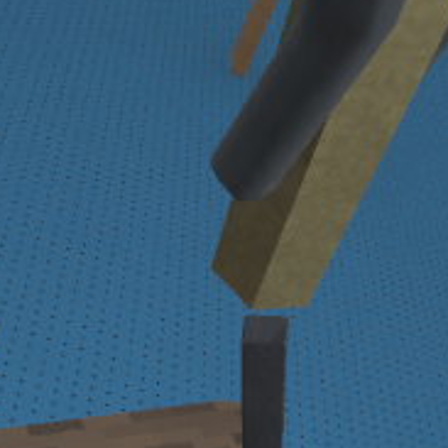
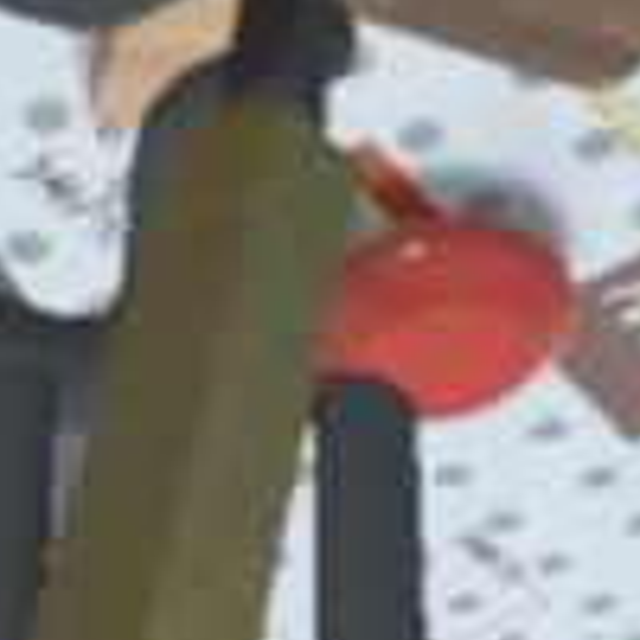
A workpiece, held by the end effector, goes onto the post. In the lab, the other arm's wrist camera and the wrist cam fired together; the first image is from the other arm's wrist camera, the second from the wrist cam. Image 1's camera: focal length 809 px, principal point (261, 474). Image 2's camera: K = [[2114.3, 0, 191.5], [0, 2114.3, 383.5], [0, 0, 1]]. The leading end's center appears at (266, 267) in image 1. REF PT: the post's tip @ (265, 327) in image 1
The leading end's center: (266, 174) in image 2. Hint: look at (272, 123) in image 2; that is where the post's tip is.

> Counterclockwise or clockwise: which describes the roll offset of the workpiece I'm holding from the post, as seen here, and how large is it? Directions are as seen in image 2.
Clockwise, 10°.
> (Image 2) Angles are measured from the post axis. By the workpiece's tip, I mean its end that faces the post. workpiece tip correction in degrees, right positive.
-6
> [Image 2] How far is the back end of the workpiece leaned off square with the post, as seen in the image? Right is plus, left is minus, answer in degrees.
-6°
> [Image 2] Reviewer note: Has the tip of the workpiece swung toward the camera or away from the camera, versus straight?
The tip has swung 22° toward the camera.
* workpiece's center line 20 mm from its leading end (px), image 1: (312, 152)
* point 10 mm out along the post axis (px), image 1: (266, 265)
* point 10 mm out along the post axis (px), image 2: (267, 176)
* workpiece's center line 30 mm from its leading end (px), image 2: (180, 509)
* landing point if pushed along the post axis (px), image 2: (271, 122)
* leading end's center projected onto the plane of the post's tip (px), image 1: (264, 327)
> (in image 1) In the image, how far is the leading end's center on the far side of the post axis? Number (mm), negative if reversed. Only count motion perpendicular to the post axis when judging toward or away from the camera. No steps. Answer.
-0.1
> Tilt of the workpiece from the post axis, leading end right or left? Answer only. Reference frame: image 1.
left
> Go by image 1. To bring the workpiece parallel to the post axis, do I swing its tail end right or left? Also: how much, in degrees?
left, 14°
